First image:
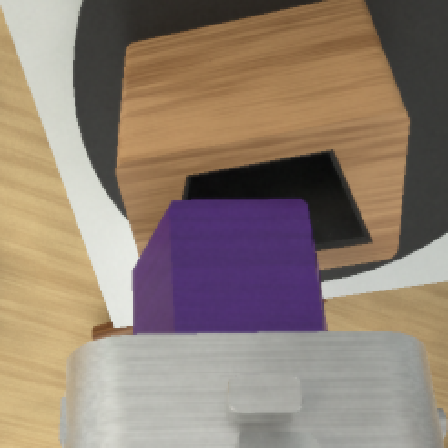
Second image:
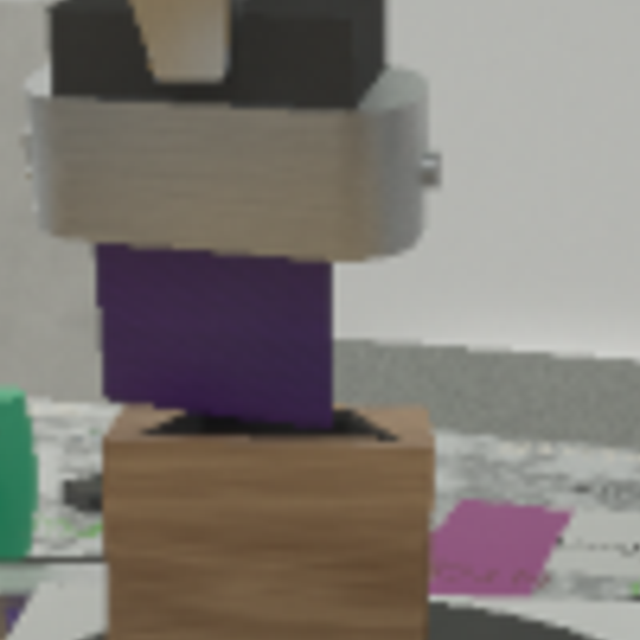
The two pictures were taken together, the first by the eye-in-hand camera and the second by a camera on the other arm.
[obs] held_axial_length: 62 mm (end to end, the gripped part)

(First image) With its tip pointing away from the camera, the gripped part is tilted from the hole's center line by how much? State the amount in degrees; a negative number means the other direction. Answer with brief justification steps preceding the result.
If it were straight, the gripped part would be seen about 38° from end-on
It's seen about 53° from end-on
Its rear end leans 53 - 38 = 15° further from the camera, so its tip points nearer to the camera
Answer: -15
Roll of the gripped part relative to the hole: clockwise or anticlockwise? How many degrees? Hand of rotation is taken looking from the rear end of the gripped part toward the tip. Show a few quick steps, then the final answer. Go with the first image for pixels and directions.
Across its tip, its midline runs from [140, 233] to [321, 231]
Matched to the hole, that would run from [142, 245] to [323, 218]
So it's rolled about 13° clockwise
Answer: clockwise, 13°
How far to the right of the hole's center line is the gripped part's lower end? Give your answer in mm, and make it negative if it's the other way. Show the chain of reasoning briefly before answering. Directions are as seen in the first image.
Tip at [231, 232], hole at [263, 213]
Gap along the axis ≈ 4.8 mm
Pushed straight in, it lands at [229, 215]
Its miss has a component of 33.6 px to the left
Scale that way ≈ 5.51 px/mm
Offset = 33.6 / 5.51 = 6.1 mm
Answer: -6.1
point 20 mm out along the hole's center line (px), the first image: [272, 287]
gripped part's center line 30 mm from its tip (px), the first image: [243, 382]
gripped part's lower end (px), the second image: [233, 390]
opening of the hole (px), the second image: [272, 422]
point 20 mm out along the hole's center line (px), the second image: [273, 294]
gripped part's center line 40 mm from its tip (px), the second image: [225, 143]
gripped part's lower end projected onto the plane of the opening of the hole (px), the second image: [233, 420]
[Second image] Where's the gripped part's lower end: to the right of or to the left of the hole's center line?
left
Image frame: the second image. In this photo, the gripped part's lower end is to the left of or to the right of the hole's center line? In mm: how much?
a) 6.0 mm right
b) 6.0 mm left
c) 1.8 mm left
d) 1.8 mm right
b
